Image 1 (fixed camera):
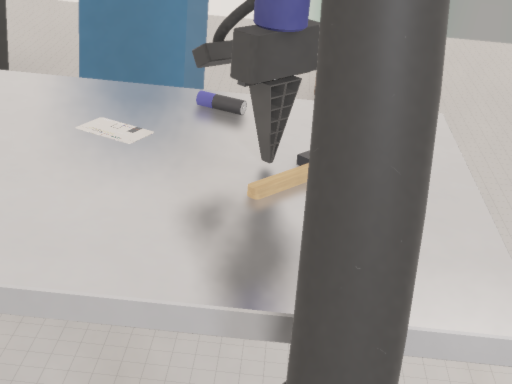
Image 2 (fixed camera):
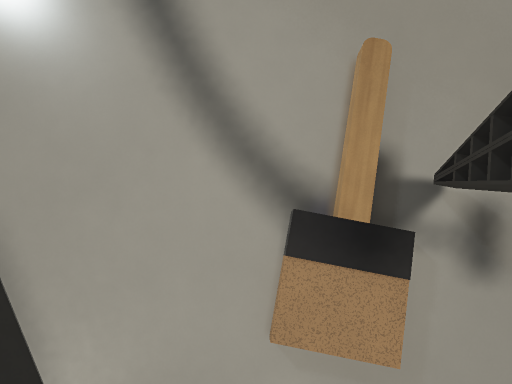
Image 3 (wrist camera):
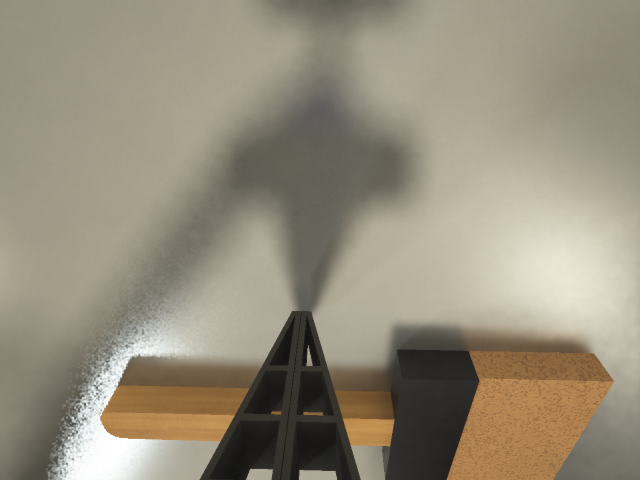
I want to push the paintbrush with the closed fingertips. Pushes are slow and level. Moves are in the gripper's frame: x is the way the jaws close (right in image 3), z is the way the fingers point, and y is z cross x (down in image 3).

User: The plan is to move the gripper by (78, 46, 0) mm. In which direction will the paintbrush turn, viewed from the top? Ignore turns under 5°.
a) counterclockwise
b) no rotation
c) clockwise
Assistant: c

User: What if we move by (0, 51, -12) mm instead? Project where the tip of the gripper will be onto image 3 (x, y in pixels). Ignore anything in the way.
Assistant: (305, 445)

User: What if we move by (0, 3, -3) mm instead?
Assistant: (302, 337)

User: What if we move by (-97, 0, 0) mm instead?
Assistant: (19, 320)

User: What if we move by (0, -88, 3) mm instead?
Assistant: (288, 24)

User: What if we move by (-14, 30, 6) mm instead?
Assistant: (270, 369)

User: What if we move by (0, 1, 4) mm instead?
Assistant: (303, 318)
